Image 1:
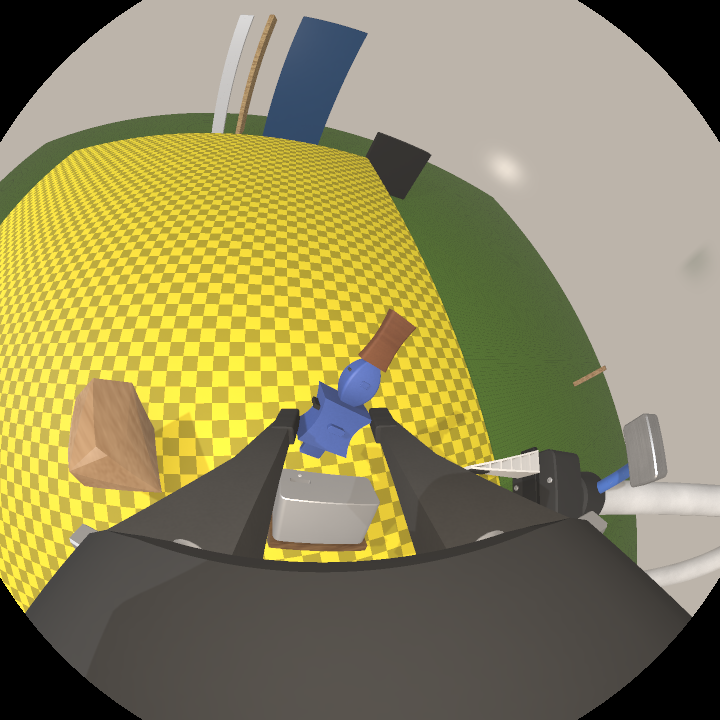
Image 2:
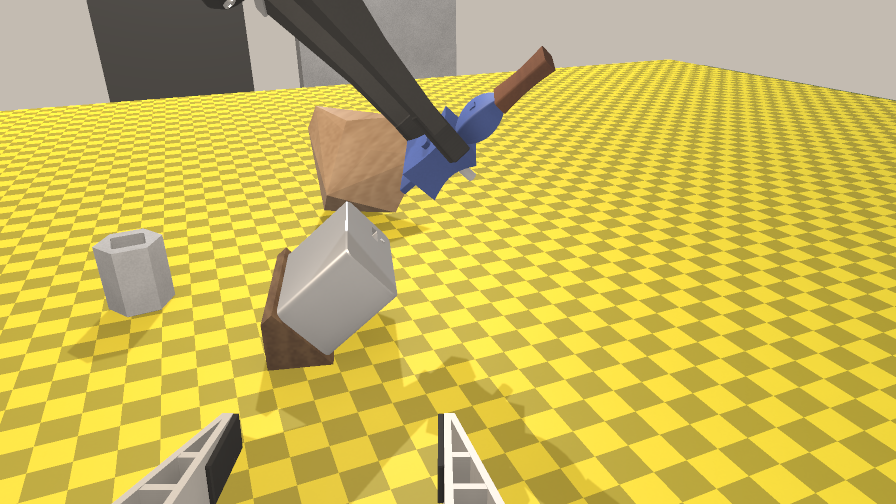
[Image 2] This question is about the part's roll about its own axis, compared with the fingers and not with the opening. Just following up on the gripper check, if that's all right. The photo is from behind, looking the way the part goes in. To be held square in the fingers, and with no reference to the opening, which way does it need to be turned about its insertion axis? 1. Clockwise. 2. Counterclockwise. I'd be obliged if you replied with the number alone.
1
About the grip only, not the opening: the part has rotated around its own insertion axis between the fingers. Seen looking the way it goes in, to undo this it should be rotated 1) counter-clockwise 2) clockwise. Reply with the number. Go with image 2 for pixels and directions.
2
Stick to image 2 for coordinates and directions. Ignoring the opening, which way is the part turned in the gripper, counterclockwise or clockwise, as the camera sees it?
It's turned counterclockwise in the gripper.
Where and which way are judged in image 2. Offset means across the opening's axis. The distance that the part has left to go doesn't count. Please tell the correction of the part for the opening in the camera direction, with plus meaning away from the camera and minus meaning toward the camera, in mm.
+2 mm
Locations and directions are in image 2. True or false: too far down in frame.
False
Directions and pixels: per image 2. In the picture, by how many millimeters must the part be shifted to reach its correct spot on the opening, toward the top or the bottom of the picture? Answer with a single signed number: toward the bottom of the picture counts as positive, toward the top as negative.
+7 mm
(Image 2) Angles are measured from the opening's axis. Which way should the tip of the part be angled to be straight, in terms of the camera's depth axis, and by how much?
Toward the camera, 18°
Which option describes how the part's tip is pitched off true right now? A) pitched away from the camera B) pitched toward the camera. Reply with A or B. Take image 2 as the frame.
A
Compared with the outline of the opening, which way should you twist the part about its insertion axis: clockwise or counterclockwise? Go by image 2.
Twist it clockwise.
